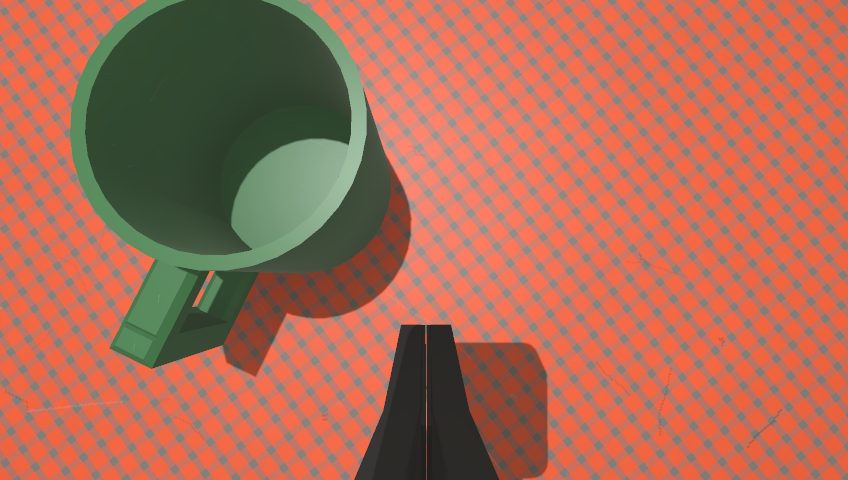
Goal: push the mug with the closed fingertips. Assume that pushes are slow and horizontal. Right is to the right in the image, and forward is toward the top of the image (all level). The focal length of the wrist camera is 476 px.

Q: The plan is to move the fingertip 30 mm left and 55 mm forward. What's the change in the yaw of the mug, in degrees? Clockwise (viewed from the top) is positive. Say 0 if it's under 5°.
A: -33

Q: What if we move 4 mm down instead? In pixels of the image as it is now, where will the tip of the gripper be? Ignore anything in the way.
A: (426, 353)

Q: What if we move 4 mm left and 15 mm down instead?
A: (411, 347)

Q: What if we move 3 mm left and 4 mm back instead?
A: (413, 370)
